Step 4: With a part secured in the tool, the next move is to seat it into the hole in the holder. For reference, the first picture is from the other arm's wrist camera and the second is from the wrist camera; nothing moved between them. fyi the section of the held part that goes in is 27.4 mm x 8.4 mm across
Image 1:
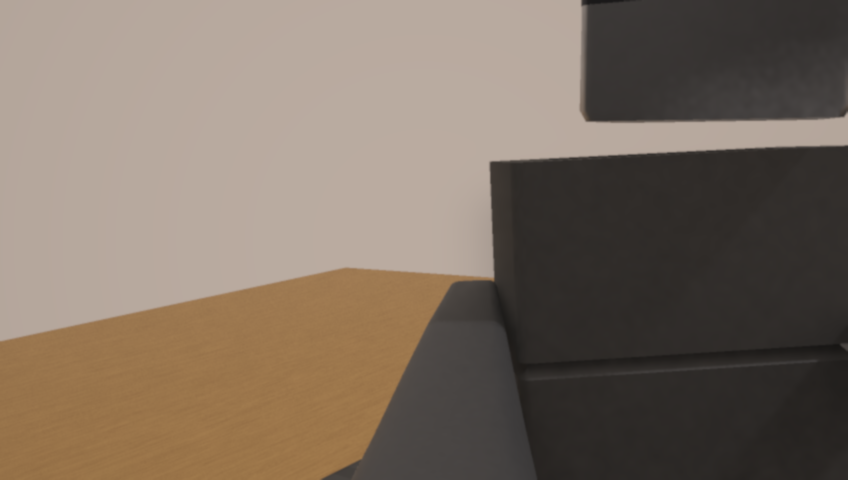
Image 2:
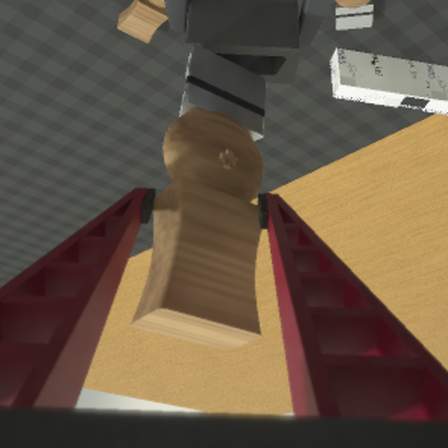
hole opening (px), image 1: (658, 153)
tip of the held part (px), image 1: (709, 120)
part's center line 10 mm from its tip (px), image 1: (713, 27)
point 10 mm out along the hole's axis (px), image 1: (657, 63)
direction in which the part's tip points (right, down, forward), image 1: [0.00, 0.99, 0.12]
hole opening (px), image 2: (241, 64)
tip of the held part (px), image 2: (224, 68)
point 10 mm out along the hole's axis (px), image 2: (240, 88)
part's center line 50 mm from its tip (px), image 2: (209, 206)
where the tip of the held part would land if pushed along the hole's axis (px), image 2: (225, 60)
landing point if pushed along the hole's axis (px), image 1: (709, 151)
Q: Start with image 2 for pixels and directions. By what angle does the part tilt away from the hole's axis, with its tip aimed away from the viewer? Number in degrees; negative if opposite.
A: 1
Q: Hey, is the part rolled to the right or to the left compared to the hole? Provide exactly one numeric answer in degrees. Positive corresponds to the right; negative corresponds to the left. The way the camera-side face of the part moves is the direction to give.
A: 30
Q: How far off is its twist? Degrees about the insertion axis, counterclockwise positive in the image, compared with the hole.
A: -30
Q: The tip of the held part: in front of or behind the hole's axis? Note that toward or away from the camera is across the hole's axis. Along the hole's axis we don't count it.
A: in front
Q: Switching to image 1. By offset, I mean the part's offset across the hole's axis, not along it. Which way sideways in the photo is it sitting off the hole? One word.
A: right
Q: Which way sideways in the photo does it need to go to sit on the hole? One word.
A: left
